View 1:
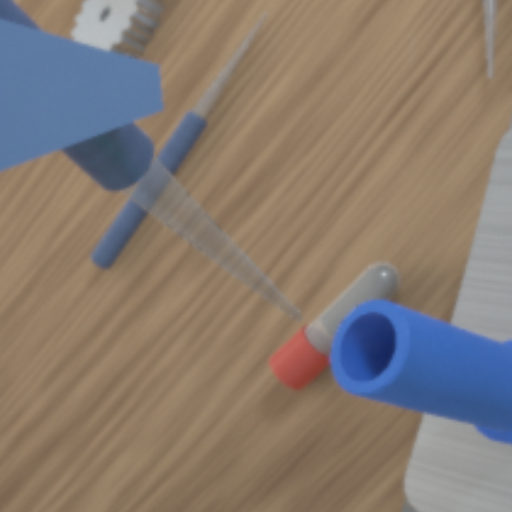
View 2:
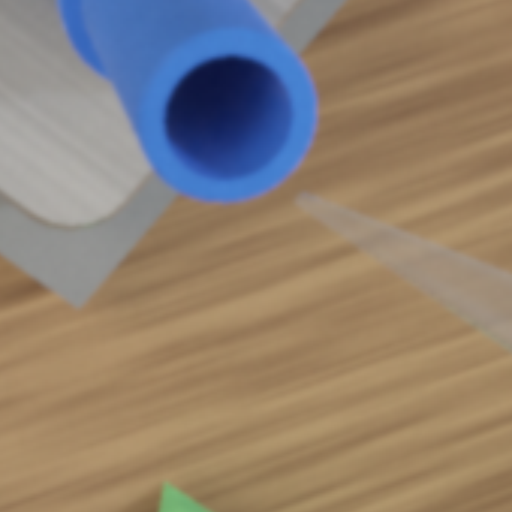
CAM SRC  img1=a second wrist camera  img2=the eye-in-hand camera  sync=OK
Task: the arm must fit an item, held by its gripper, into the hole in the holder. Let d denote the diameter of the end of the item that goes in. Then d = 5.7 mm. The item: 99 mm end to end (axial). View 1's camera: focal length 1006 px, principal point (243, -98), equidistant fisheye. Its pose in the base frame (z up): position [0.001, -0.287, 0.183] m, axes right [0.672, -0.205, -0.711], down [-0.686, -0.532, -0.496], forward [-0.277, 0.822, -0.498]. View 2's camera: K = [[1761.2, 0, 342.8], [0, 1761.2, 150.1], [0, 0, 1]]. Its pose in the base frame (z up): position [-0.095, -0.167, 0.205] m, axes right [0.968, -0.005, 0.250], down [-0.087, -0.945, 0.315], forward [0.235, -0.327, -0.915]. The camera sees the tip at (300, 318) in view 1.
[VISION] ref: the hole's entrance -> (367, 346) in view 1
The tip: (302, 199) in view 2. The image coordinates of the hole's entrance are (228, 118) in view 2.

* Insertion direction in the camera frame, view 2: [-0.25, -0.32, 0.92]
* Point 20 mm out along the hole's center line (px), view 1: (274, 315)
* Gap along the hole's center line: 17.4 mm
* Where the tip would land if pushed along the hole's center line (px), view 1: (380, 345)
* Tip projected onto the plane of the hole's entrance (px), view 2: (254, 128)
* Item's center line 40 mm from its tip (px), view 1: (127, 164)

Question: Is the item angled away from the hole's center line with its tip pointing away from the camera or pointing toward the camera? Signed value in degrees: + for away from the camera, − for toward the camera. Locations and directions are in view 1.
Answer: 9

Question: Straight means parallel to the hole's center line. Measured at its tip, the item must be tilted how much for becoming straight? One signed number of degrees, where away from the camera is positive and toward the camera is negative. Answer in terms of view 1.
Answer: -9°

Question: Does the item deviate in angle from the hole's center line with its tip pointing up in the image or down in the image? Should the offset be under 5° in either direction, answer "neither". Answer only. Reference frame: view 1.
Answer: Down

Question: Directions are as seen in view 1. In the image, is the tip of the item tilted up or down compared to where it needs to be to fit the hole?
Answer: down

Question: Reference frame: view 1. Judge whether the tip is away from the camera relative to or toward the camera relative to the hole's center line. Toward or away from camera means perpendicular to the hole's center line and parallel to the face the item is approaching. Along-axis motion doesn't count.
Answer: Toward

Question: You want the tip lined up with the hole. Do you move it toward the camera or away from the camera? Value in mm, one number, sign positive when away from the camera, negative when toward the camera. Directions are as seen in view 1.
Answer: 2.3
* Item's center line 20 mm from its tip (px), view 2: (450, 278)

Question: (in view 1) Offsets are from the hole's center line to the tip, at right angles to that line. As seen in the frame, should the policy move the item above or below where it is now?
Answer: Below

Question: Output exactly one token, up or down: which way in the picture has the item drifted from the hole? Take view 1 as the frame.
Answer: up
